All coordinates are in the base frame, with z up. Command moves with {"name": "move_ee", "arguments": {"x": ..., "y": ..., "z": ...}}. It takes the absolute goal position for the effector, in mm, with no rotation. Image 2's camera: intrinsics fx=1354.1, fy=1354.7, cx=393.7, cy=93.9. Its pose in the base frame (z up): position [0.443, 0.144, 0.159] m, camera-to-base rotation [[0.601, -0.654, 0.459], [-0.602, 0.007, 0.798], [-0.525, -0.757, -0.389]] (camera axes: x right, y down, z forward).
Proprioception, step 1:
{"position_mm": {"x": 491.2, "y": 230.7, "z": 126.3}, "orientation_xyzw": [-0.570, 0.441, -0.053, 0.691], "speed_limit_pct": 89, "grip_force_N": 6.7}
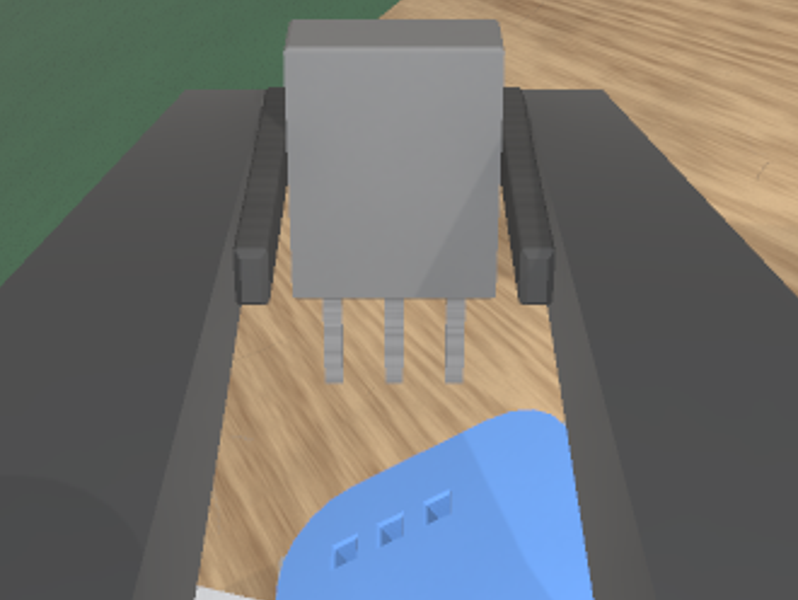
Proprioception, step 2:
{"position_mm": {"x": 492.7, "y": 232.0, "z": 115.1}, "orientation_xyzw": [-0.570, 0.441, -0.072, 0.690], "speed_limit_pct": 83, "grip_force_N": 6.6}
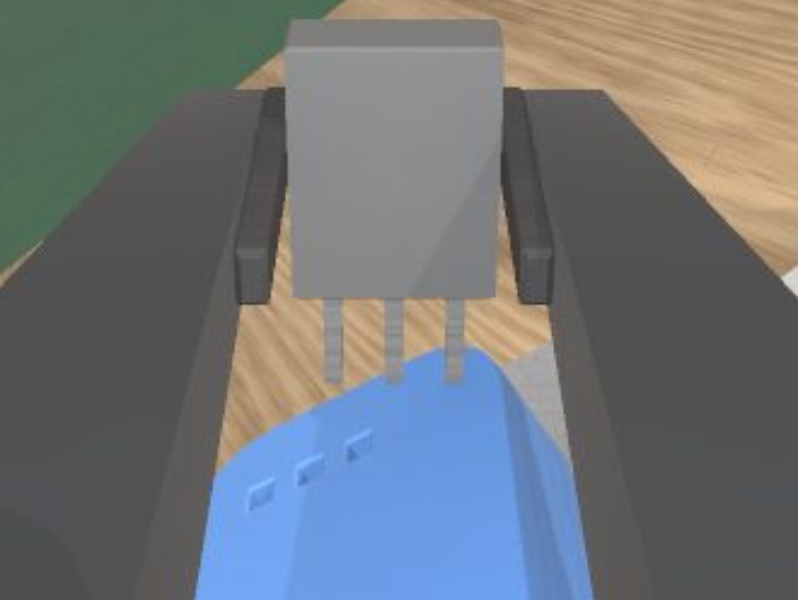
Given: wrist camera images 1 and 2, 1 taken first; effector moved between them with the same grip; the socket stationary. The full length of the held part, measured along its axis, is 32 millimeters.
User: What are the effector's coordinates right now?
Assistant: {"x": 492.7, "y": 232.0, "z": 115.1}
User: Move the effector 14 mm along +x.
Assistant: {"name": "move_ee", "arguments": {"x": 506.7, "y": 232.0, "z": 115.1}}
